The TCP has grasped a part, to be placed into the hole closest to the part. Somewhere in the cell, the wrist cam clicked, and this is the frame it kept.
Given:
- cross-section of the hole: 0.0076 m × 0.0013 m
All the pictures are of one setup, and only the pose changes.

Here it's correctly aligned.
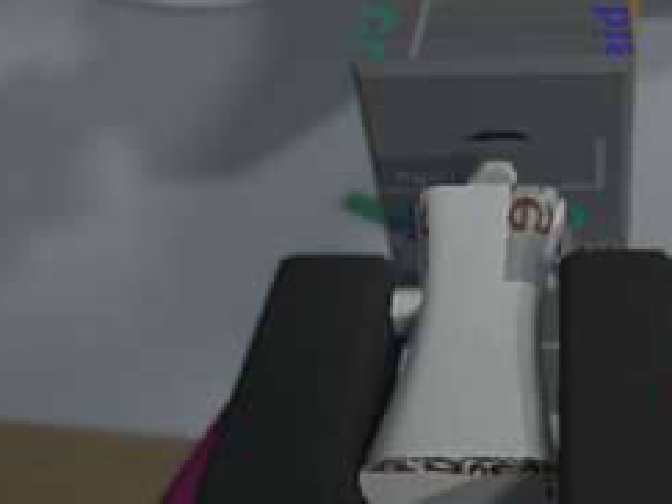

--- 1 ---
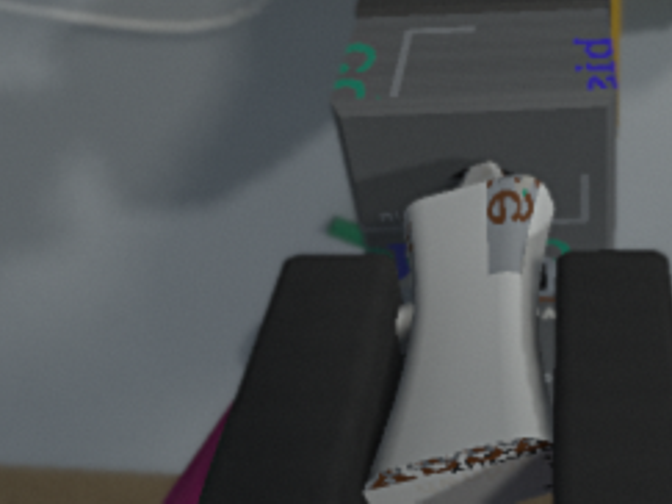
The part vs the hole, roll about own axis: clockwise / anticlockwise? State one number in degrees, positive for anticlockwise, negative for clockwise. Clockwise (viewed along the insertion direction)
15
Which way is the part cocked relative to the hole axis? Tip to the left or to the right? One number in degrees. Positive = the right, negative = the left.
-2
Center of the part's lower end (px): (480, 165)
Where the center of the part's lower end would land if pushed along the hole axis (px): (481, 156)

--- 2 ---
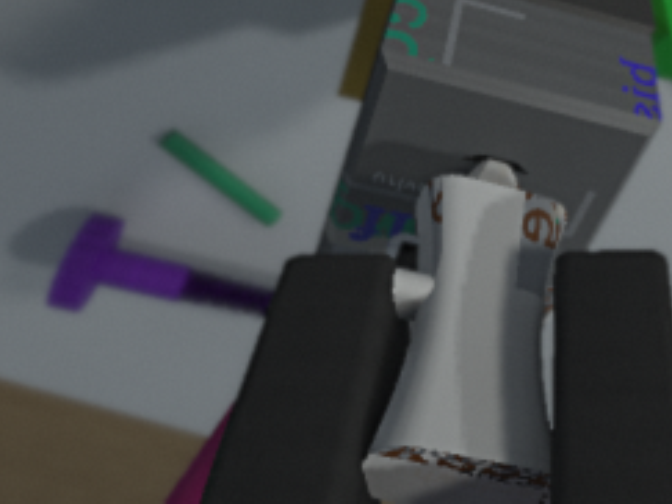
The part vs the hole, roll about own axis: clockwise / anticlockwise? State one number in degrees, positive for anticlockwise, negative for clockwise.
0
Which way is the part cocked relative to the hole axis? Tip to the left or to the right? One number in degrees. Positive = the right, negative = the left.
0
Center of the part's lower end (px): (497, 163)
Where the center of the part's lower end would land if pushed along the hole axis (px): (497, 161)

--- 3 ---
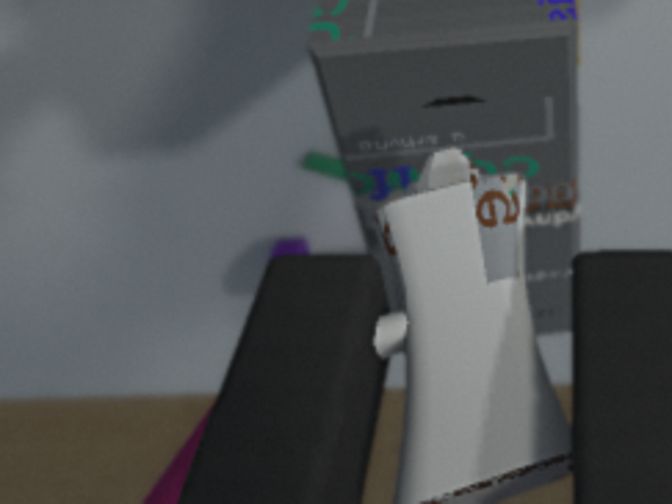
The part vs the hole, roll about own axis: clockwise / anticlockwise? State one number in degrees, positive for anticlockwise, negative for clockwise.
0
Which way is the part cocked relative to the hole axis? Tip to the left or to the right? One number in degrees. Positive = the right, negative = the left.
-10
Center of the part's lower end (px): (443, 151)
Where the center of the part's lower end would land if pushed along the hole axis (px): (447, 77)

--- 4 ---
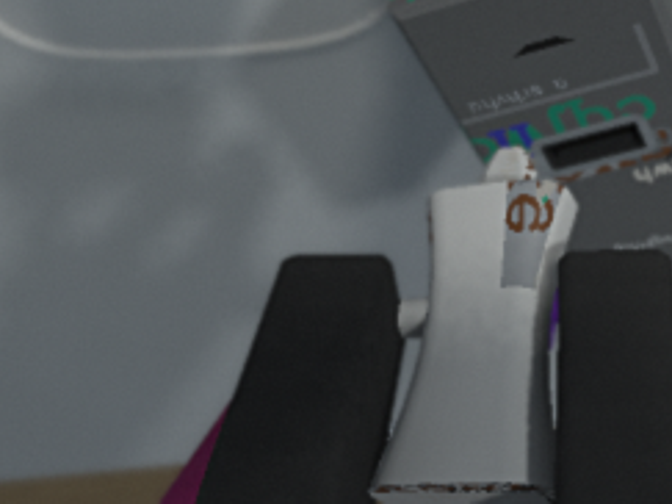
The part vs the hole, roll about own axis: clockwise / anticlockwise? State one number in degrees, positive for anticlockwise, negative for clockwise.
-2
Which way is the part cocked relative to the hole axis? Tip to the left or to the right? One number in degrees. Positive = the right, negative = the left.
3
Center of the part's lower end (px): (508, 149)
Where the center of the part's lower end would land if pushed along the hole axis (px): (513, 66)

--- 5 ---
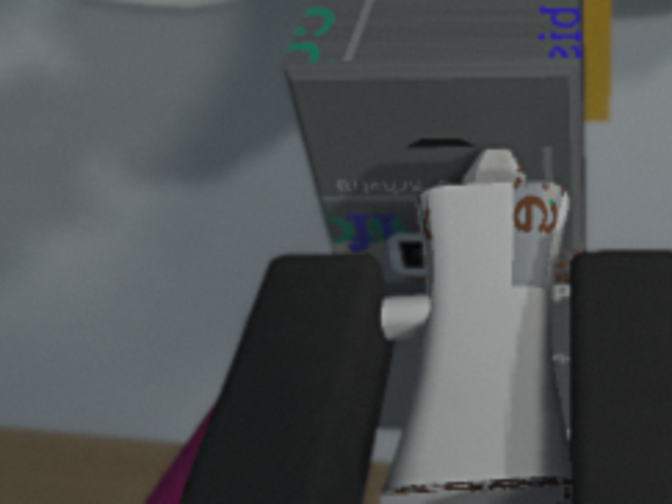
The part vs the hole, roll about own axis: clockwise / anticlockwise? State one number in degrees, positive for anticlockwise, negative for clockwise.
0
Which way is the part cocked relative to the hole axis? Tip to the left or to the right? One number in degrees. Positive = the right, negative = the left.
-4
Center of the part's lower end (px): (495, 150)
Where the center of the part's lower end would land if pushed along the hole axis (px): (495, 144)

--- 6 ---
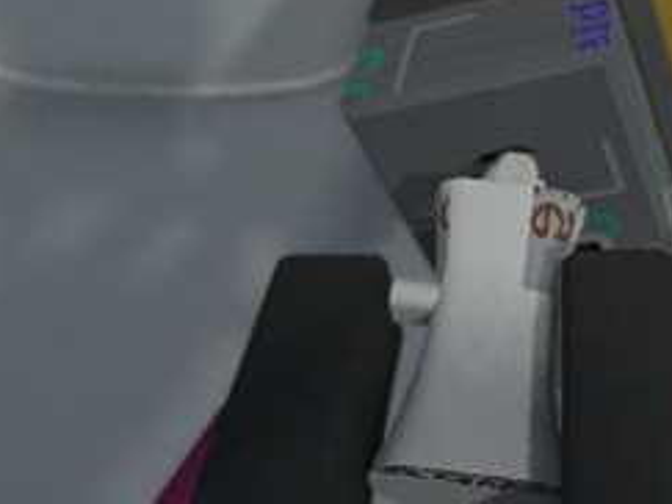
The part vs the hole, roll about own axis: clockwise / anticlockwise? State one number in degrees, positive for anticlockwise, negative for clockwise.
-21
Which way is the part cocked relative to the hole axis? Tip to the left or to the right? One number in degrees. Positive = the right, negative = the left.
3
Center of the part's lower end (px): (517, 154)
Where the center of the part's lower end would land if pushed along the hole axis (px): (518, 141)

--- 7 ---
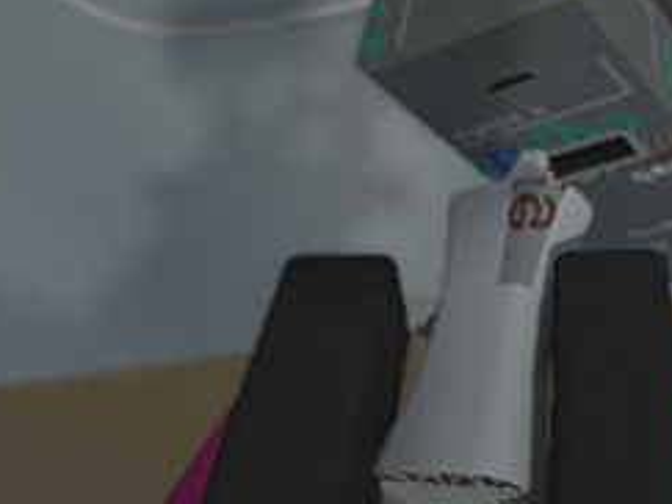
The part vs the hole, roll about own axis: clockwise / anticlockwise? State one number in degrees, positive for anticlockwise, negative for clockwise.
2
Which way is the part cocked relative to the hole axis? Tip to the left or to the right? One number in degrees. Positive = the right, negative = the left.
9
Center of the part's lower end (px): (530, 152)
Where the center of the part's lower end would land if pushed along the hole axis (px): (534, 74)
